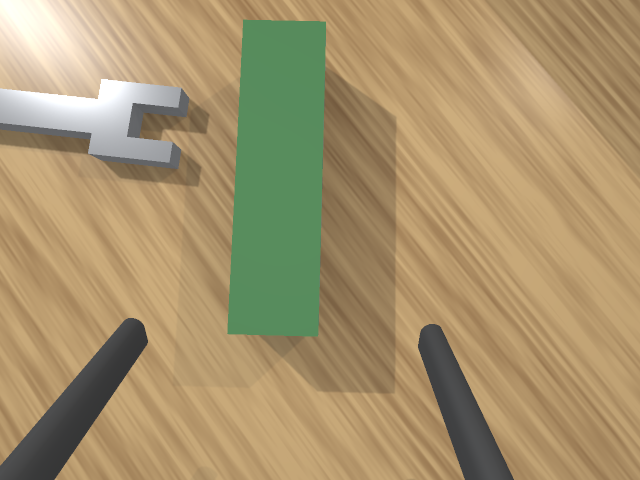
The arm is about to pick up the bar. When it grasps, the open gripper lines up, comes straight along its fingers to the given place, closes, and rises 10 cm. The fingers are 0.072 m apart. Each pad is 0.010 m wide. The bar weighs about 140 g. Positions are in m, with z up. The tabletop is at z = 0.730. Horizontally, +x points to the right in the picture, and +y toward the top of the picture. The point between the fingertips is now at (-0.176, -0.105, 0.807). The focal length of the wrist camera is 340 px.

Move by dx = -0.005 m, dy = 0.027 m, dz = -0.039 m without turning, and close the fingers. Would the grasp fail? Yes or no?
Yes

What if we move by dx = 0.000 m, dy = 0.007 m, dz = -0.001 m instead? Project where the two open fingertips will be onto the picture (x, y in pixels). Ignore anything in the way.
(149, 304) and (417, 310)

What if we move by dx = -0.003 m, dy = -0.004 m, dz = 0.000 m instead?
(133, 348) and (406, 353)

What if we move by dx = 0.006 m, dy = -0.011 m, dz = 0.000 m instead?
(167, 374) and (442, 380)

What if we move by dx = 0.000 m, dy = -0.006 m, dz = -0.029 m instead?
(188, 336) and (395, 340)

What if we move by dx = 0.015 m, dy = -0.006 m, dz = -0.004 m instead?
(207, 350) and (468, 355)

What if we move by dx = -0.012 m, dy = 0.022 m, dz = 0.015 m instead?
(66, 245) and (383, 251)

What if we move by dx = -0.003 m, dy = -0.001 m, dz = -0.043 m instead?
(195, 316) and (379, 319)
